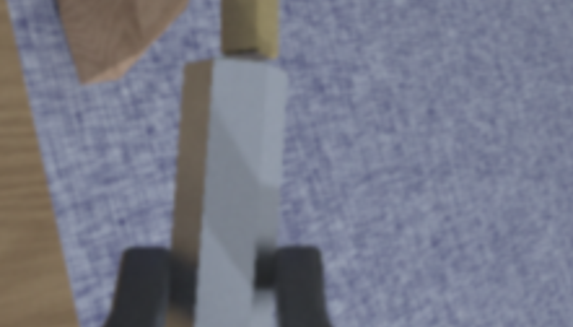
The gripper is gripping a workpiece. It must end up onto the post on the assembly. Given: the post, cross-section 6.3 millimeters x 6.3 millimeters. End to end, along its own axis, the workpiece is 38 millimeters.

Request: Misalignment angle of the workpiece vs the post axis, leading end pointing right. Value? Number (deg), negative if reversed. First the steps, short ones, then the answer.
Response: Leading end at [236, 66]
30 mm back along its center line: [221, 284]
If it were straight, that would be at [235, 284]
The difference has a component of 14.8 px left
At about 7.41 px/mm, that's 14.8 / 7.41 = 2.0 mm
Its rear end leans asin(2.0 / 30) = 4° that way, so its leading end points right
Answer: 4
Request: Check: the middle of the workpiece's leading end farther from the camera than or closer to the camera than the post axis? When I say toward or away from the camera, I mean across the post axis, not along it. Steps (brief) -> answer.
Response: Leading end at [236, 66], post at [249, 57]
Gap along the axis ≈ 2.0 mm
Pushed straight on, it lands at [236, 52]
Its miss has a component of 5.2 px closer to the camera
Scale that way ≈ 1.5 px/mm
Offset = 5.2 / 1.5 = 3.5 mm
Answer: Closer
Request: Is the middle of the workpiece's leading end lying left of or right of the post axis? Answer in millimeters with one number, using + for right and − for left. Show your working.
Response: Leading end at [236, 66], post at [249, 57]
Gap along the axis ≈ 2.0 mm
Pushed straight on, it lands at [236, 52]
Its miss has a component of 13.3 px left
Scale that way ≈ 7.18 px/mm
Offset = 13.3 / 7.18 = 1.9 mm
Answer: -1.9
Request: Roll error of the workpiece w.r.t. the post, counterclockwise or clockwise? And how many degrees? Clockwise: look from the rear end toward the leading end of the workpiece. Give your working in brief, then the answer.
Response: Across its leading end, its midline runs from [187, 62] to [284, 70]
Matched to the post, that would run from [193, 67] to [280, 65]
So it's rolled about 35° clockwise
Answer: Clockwise, 35°
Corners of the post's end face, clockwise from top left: [223, 55], [257, 52], [275, 59], [241, 62]
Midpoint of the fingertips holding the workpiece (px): [222, 262]
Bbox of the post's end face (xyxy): [223, 52, 275, 62]
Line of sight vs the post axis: 78°
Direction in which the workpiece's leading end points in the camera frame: [0.06, -0.99, 0.12]
